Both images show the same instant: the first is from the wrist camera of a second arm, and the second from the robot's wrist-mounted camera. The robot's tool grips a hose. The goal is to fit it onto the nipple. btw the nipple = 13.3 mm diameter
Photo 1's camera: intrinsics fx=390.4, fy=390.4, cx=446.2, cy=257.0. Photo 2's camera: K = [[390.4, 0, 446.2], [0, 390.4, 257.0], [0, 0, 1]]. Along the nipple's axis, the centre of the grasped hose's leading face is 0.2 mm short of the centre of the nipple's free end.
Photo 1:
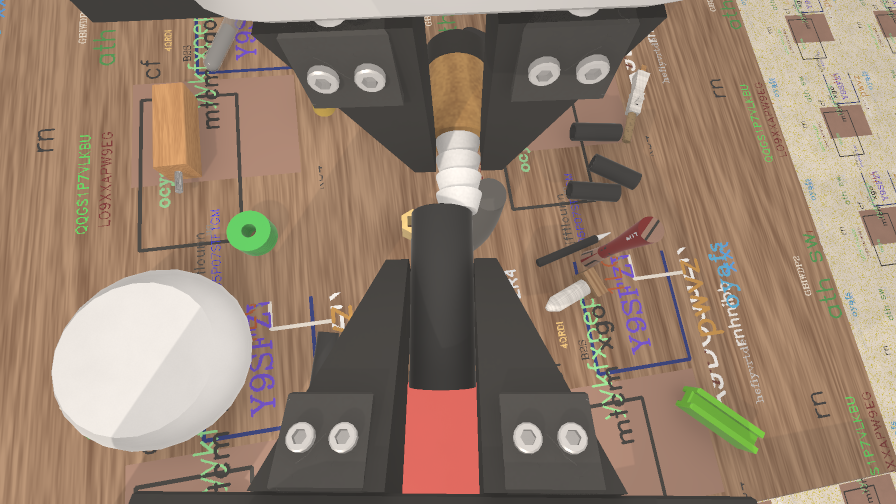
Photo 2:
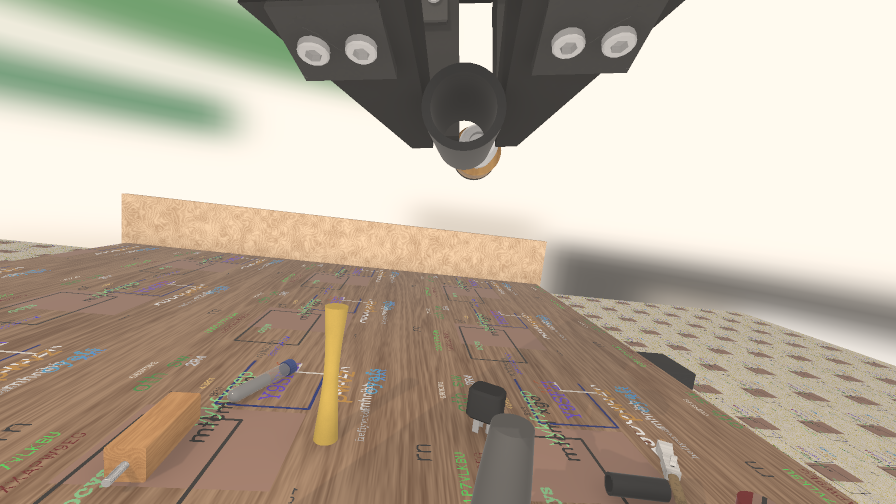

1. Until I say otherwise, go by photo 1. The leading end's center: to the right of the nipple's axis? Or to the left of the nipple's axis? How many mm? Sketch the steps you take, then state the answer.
Leading end at (442,213), nipple at (459,212)
Gap along the axis ≈ 0.2 mm
Pushed straight on, it lands at (442,212)
Its miss has a component of 17.2 px to the left
Scale that way ≈ 3.5 px/mm
Offset = 17.2 / 3.5 = 4.9 mm
Answer: Left, 4.9 mm
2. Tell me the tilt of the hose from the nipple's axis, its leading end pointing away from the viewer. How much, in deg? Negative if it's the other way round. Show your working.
If it were straight, the hose would be seen about 72° from end-on
It's seen about 71° from end-on
Its tail end leans 72 - 71 = 1° toward the viewer, so its leading end points away from the viewer
Answer: 1
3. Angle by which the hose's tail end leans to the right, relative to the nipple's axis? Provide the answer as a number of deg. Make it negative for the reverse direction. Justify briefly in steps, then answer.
Leading end at (442,213)
30 mm back along its center line: (442,319)
If it were straight, that would be at (443,319)
The difference has a component of 1.0 px to the left
At about 3.71 px/mm, that's 1.0 / 3.71 = 0.3 mm
Its tail end leans asin(0.3 / 30) = 1° that way, so its leading end points to the right
Answer: -1
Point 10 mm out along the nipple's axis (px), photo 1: (460,246)
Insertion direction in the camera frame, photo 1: [-0.01, -0.98, 0.21]
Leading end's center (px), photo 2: (464,142)
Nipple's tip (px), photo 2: (479,141)
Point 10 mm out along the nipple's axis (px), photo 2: (480,136)
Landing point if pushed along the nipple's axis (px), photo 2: (464,142)
